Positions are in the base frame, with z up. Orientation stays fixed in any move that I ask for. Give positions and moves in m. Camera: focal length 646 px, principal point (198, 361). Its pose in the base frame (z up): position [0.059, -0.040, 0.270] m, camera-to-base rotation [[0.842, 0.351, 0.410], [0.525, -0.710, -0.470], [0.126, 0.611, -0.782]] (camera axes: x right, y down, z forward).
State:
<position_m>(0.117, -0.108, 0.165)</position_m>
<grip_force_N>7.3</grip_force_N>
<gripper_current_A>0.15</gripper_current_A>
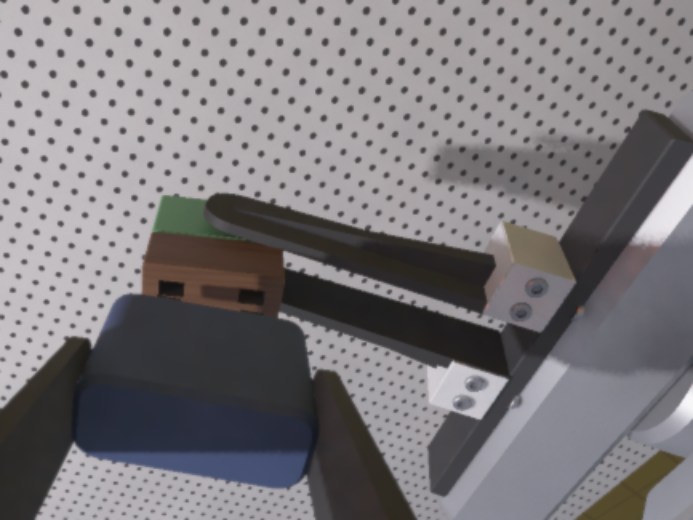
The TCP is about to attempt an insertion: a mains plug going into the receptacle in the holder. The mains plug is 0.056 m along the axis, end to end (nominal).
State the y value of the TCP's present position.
-0.108
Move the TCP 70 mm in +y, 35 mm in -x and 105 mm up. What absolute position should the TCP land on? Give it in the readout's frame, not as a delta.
(0.082, -0.038, 0.270)
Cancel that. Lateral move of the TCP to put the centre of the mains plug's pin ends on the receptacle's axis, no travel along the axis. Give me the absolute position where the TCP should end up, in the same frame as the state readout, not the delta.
(0.117, -0.108, 0.165)
